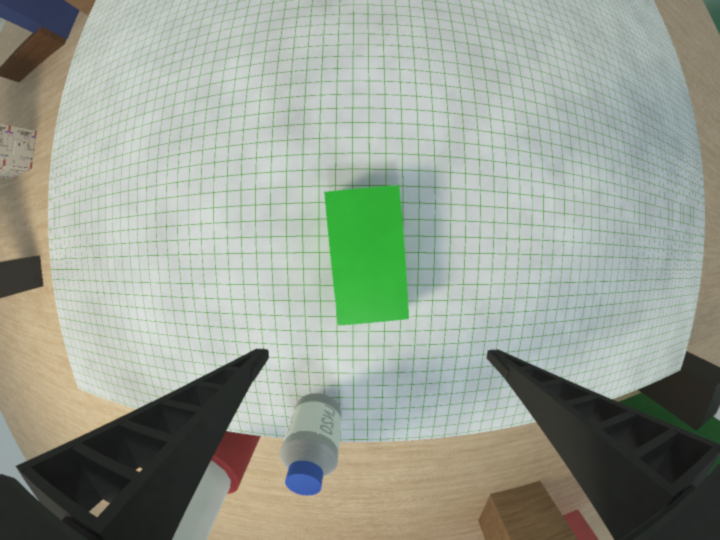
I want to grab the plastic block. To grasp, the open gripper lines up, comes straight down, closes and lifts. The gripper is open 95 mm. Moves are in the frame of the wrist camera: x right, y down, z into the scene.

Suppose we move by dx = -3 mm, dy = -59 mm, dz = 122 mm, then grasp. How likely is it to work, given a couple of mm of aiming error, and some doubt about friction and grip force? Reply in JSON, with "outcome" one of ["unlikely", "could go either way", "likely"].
{"outcome": "likely"}

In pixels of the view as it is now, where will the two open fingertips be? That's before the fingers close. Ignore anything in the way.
(309, 242) and (423, 244)
